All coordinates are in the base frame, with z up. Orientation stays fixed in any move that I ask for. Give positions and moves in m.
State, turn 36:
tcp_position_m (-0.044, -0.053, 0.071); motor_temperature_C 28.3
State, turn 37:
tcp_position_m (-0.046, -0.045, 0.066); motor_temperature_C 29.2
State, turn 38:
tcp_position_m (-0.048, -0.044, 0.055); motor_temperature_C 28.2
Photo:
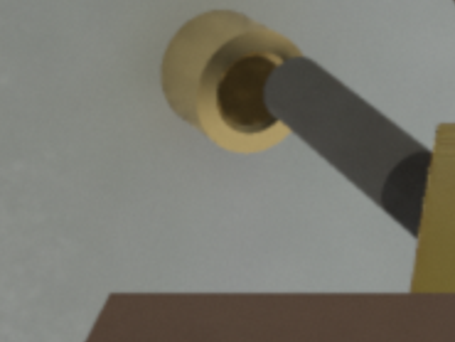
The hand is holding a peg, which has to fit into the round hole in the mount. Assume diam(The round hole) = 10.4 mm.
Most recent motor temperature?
28.2 C
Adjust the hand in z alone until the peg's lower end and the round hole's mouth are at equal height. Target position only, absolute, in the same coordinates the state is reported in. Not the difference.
(-0.048, -0.044, 0.053)
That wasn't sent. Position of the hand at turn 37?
(-0.046, -0.045, 0.066)
